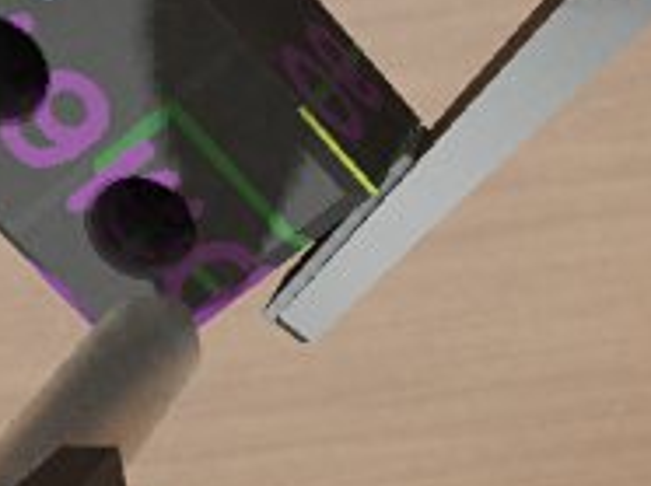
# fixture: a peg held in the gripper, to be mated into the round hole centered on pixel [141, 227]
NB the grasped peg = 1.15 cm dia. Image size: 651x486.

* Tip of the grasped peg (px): (167, 321)
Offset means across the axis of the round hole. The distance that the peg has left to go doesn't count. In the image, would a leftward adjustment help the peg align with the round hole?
Yes
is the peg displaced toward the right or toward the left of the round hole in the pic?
toward the right
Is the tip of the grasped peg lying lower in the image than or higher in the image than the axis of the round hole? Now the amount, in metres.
Lower, 0.0098 m
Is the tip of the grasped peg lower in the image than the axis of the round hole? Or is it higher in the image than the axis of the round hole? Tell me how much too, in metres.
Lower, 0.0098 m
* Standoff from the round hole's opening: 0.0047 m
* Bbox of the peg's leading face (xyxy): [138, 294, 196, 347]
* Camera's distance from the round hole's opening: 24.0 cm
